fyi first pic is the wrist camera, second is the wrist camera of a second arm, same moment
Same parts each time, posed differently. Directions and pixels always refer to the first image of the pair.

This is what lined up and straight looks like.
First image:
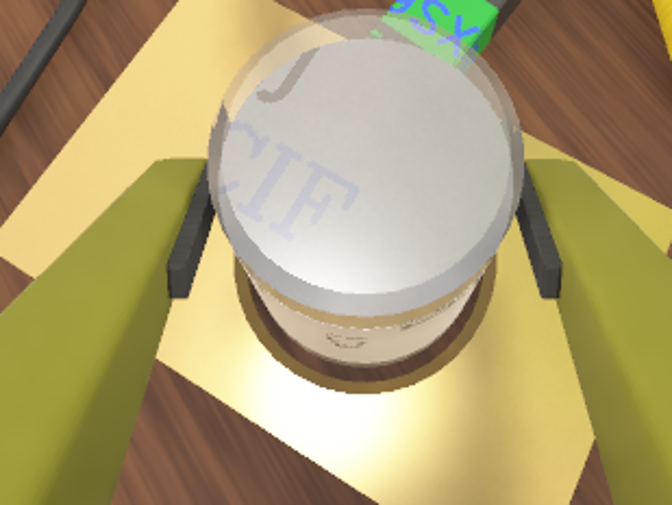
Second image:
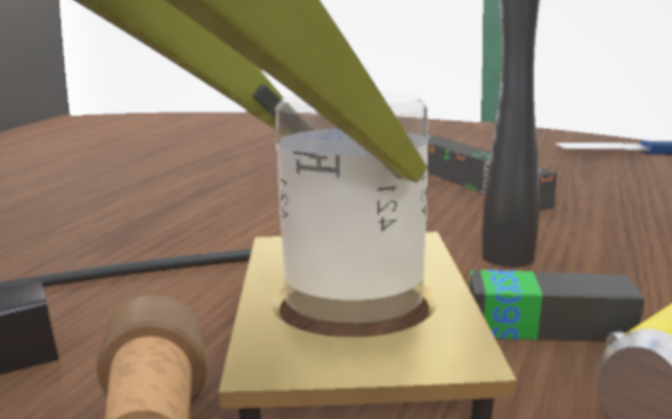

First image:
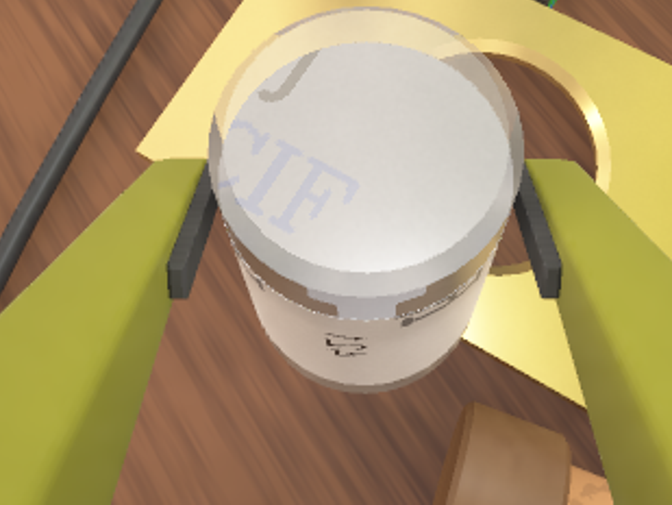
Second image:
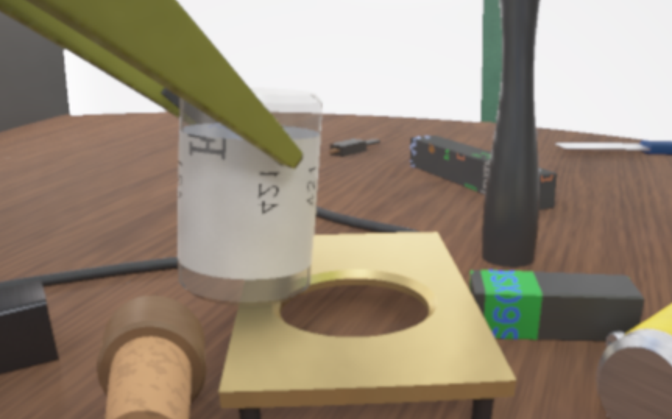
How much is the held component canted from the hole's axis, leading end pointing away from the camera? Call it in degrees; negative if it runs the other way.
-6

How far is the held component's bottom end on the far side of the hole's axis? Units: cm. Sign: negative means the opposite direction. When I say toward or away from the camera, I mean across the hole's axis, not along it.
-2.82

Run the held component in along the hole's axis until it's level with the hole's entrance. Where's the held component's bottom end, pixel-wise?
x=365, y=277

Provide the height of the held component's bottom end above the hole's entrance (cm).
0.20 cm

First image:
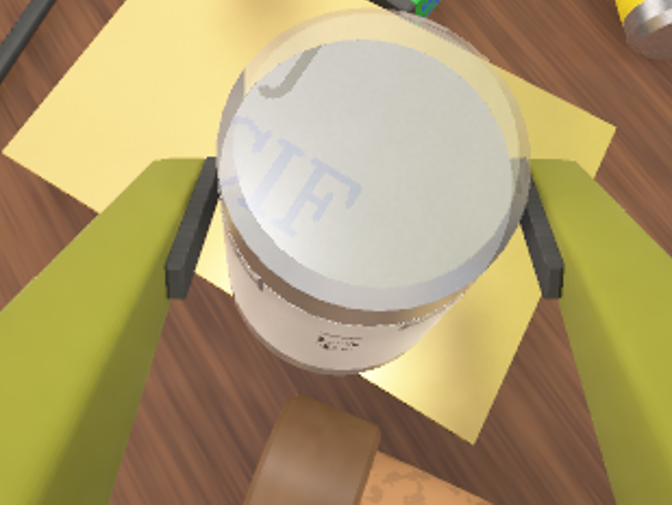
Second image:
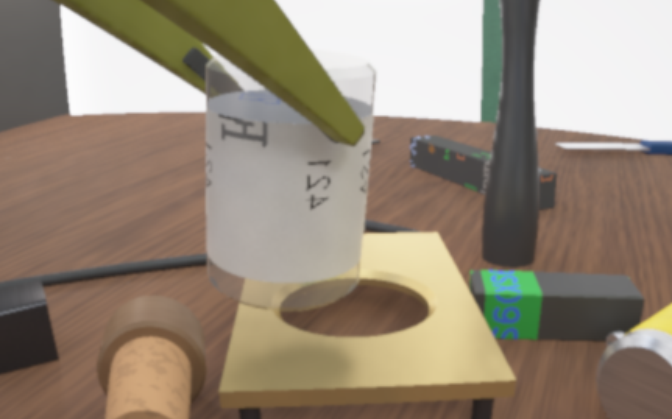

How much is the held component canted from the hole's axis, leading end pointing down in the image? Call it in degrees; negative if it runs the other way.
2

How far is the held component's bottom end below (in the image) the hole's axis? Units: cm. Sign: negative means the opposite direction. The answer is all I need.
2.20

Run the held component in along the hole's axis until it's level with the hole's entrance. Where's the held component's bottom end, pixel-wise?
x=341, y=271

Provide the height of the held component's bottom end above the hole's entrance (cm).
1.20 cm

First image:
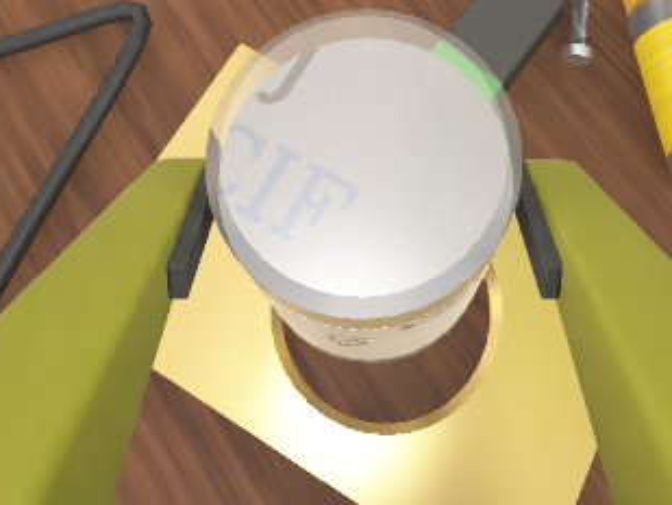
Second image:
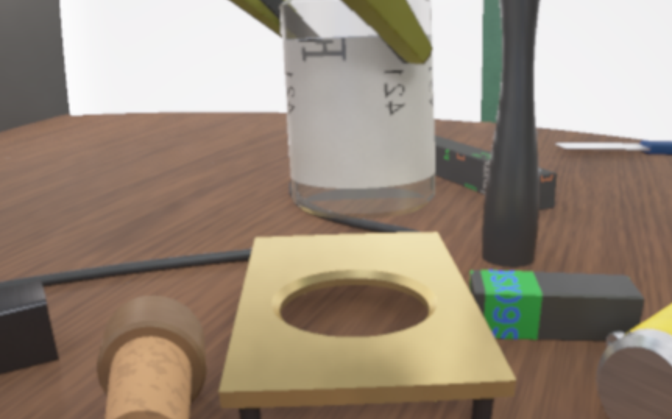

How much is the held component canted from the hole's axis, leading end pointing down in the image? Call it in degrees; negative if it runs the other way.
-1

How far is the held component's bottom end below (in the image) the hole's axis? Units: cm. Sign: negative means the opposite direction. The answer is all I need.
-0.54

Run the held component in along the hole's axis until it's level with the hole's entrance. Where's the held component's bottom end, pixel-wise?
x=371, y=276

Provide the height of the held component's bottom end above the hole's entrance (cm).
2.65 cm
